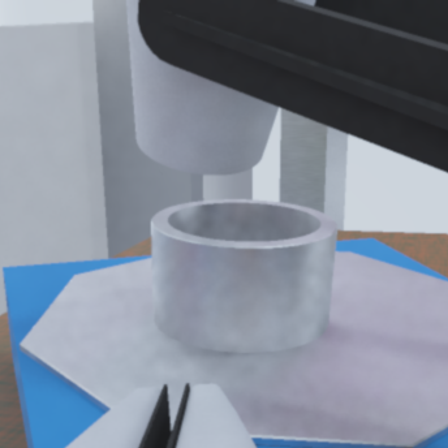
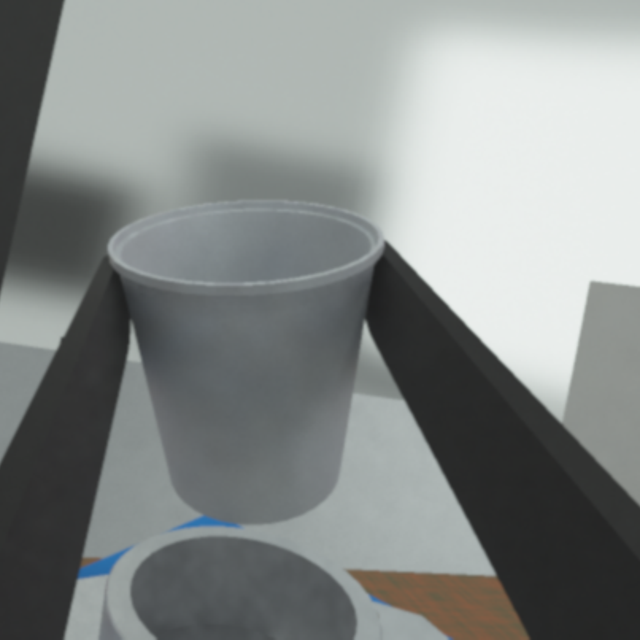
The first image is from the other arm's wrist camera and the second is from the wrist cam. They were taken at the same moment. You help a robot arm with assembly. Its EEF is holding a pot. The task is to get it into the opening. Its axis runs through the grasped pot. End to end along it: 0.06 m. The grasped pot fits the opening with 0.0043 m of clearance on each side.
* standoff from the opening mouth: 23.0 mm
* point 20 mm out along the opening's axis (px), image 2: (256, 508)
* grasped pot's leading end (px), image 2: (254, 464)
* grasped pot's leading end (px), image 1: (200, 143)
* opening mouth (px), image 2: (243, 595)
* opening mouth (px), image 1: (244, 220)
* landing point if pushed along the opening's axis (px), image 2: (241, 553)
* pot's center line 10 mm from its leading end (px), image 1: (204, 114)
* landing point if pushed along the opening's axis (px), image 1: (199, 212)
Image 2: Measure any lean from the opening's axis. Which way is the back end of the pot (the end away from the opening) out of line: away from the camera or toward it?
Toward it
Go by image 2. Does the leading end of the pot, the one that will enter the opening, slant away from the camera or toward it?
away
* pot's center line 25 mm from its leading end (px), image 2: (251, 374)
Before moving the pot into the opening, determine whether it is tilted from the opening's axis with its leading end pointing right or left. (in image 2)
right
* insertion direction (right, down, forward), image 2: [-0.14, 0.99, 0.05]
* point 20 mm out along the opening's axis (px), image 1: (246, 158)
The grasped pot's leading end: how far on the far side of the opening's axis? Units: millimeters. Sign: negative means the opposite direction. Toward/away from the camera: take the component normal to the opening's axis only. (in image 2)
+17.4
